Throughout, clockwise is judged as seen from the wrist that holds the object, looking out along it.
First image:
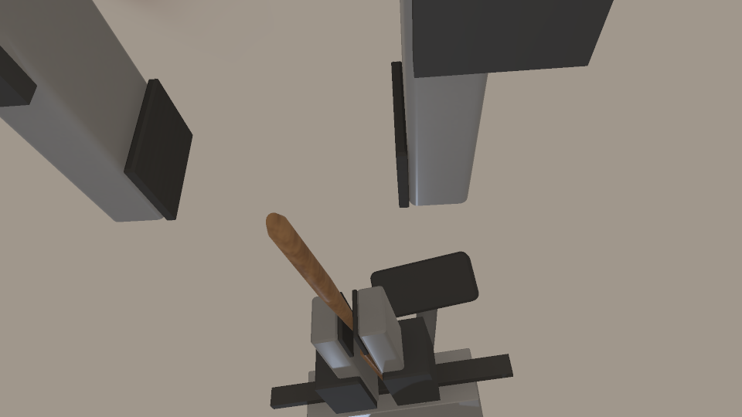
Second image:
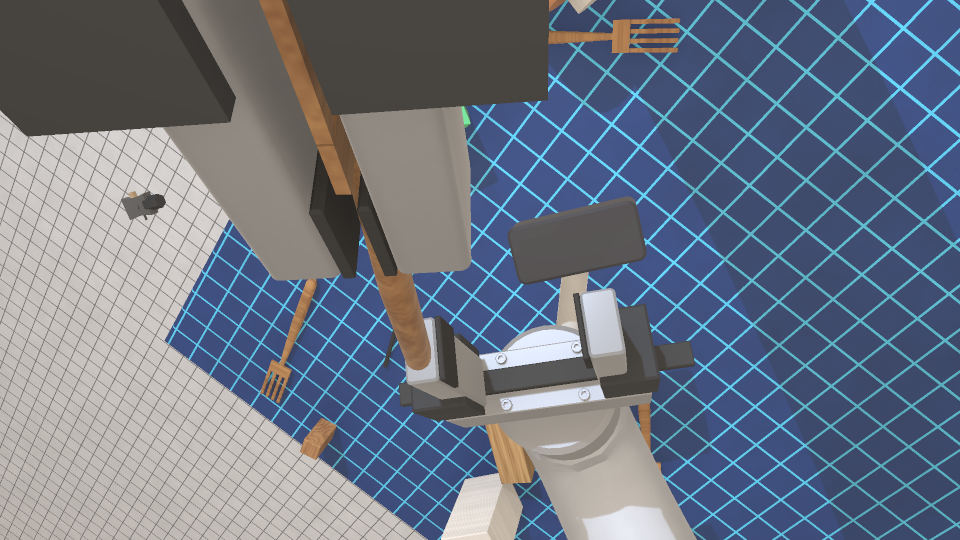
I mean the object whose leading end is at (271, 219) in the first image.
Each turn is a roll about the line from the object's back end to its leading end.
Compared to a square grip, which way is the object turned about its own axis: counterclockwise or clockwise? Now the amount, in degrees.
0°

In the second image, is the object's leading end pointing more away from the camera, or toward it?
away

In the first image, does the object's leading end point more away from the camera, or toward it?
toward
